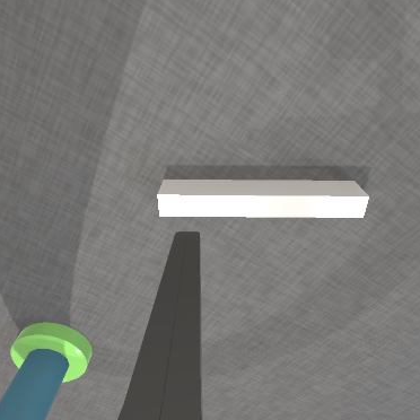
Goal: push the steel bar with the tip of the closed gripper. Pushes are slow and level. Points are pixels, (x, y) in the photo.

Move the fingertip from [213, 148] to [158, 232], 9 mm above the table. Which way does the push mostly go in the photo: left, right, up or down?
down

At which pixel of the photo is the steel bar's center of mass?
[259, 197]

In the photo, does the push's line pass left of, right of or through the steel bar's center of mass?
Left of it

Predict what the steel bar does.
It slides, and turns counterclockwise by about 20° (seen from above).
